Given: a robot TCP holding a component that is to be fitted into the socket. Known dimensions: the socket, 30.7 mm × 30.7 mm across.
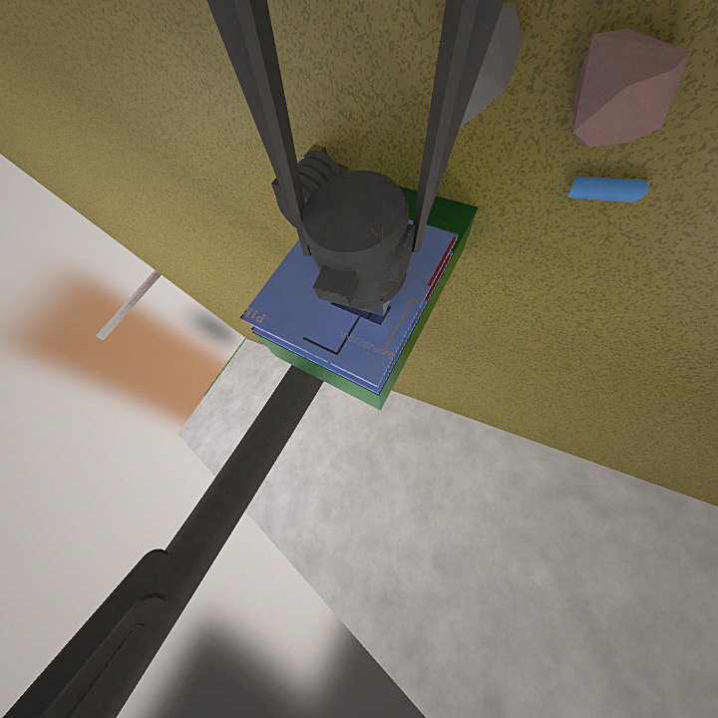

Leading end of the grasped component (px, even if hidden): (367, 287)
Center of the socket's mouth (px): (368, 291)
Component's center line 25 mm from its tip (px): (362, 258)
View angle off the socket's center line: 36°
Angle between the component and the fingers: 13°
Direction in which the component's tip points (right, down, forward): [0.15, 0.29, 0.94]
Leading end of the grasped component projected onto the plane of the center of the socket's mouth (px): (368, 291)
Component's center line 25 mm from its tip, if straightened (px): (364, 255)
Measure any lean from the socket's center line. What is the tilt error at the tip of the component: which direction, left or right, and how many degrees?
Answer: Right, 3°
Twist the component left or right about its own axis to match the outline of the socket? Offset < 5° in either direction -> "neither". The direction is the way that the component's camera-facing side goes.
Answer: Left
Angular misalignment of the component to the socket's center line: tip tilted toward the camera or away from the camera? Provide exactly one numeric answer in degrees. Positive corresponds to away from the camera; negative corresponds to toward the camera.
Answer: +4
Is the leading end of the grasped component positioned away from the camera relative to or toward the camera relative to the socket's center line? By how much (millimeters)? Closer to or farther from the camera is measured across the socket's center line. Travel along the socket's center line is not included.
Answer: 0 mm
